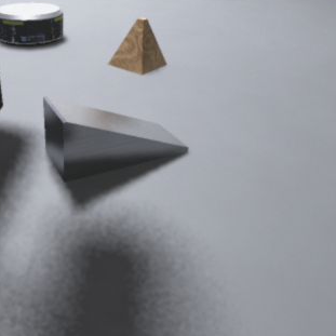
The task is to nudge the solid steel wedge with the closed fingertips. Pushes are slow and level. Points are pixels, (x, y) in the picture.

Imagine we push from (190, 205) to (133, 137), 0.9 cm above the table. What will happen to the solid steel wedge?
It slides, and turns counterclockwise by about 40° (seen from above).
